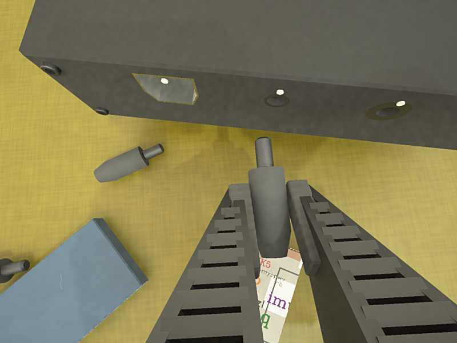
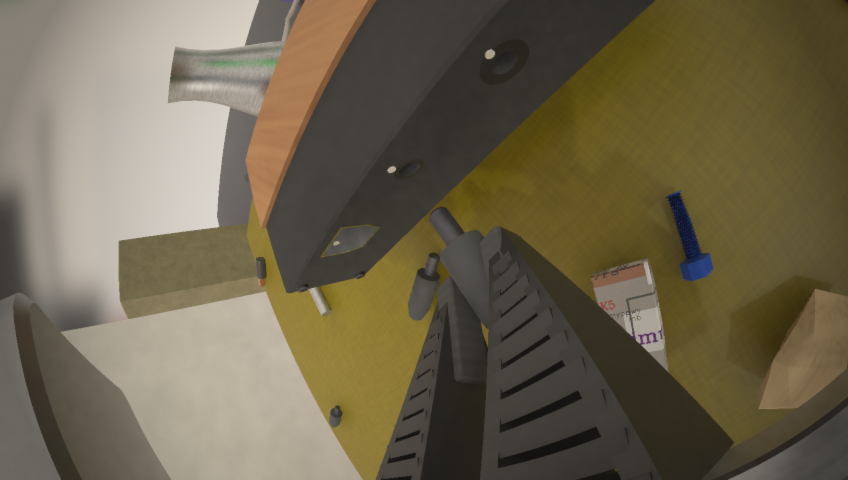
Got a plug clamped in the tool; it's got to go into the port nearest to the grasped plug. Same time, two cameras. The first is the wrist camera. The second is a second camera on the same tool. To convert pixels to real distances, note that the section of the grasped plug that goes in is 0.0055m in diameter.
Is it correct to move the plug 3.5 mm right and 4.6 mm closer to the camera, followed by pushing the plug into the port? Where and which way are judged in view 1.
Not yet. Swing the plug's tail end 10 degrees left, pivoting on its tip. Then make that move, and push it straight in.
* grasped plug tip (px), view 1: (262, 138)
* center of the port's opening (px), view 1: (276, 101)
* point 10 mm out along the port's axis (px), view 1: (274, 130)
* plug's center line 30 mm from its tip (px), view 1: (271, 232)
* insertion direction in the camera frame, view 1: [0.12, -0.97, 0.20]
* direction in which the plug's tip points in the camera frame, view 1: [-0.06, -0.97, 0.24]
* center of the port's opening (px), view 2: (409, 169)
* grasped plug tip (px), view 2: (436, 212)
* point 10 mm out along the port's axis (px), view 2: (426, 202)
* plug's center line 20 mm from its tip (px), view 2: (481, 276)
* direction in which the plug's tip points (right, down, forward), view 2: [-0.50, -0.76, 0.42]
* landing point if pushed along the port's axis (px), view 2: (417, 177)
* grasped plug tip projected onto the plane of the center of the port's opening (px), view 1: (265, 107)
